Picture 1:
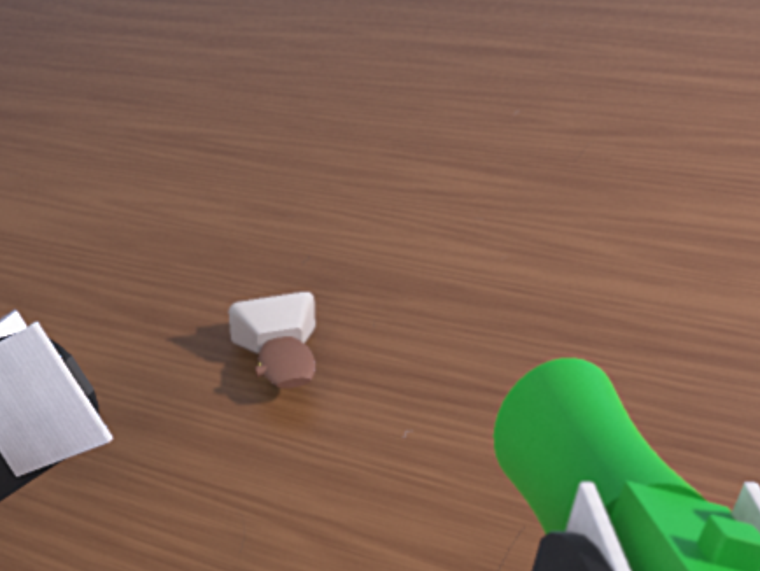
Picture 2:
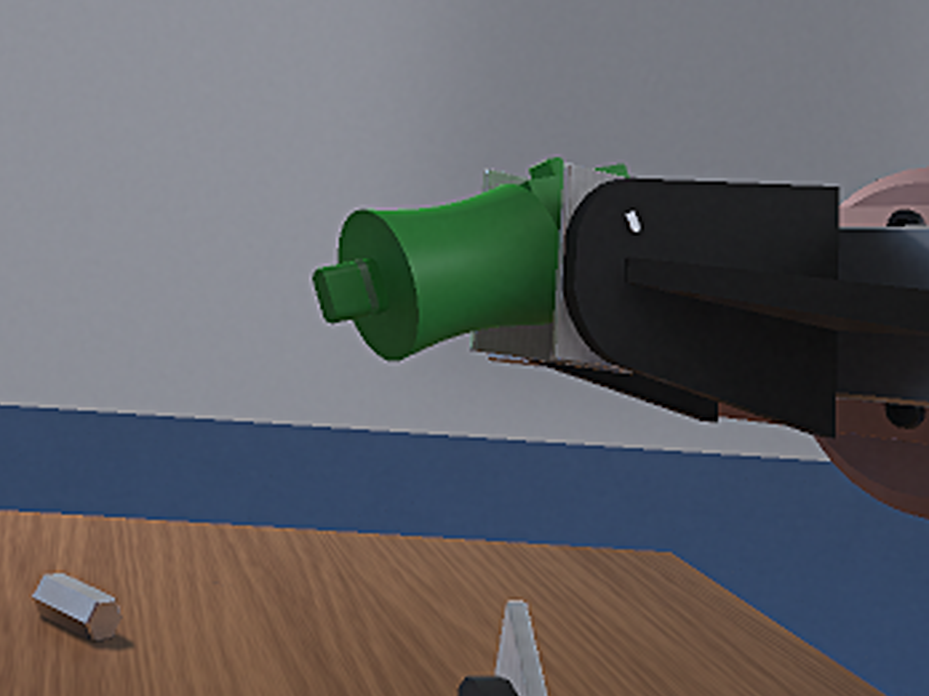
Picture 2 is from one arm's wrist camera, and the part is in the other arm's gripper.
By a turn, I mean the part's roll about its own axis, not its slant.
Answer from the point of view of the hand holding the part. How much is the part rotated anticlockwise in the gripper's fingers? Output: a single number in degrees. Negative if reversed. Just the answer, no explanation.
-16
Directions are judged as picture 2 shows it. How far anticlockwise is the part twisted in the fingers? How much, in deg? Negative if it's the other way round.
16
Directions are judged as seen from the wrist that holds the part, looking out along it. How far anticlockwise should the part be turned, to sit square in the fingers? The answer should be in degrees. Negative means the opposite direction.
16
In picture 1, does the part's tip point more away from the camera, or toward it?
away
